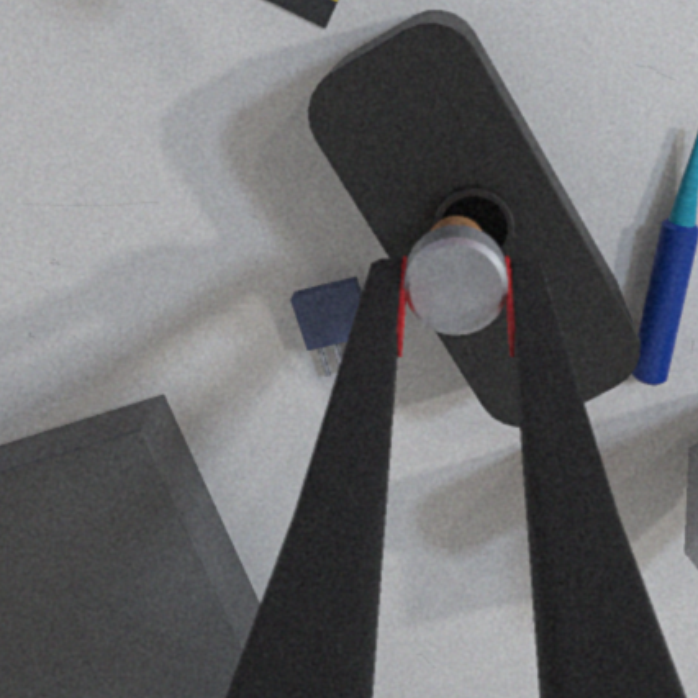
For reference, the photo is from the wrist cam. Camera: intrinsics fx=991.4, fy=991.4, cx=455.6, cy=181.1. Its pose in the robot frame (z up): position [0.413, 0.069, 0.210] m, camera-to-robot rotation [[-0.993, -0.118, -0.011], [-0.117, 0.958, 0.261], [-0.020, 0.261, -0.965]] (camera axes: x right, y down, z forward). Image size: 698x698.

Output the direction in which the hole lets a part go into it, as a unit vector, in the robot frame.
[0.00, 0.00, -1.00]
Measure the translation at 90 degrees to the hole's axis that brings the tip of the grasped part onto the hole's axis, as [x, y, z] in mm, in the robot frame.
[-3.0, -3.3, 0.0]
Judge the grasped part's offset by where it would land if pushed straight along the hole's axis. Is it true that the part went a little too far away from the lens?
Yes
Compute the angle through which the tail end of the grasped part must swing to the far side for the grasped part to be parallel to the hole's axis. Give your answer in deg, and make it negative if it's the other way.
0.0
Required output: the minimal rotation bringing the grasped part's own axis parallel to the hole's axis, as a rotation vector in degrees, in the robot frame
[0, 1, 0]
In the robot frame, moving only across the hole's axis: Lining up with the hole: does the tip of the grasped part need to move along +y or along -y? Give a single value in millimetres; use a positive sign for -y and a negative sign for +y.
3.3
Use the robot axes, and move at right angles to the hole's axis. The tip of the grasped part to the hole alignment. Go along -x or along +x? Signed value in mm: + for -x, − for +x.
3.0
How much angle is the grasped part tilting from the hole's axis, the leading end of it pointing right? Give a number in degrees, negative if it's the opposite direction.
-1.1
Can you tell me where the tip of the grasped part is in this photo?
(456, 243)
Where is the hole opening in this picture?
(473, 228)
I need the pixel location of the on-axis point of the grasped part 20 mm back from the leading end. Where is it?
(456, 281)
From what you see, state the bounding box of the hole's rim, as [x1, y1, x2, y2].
[439, 196, 507, 260]
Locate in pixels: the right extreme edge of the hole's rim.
(507, 229)
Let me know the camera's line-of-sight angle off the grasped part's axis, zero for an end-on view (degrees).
18.7 degrees
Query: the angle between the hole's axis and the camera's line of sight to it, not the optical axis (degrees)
17.8 degrees
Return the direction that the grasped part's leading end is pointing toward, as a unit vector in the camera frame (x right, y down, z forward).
[0.00, -0.26, 0.97]
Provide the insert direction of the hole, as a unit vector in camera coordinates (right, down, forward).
[0.02, -0.26, 0.97]
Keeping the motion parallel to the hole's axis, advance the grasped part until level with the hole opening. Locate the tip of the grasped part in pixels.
(456, 243)
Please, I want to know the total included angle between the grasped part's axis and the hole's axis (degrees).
1.1 degrees
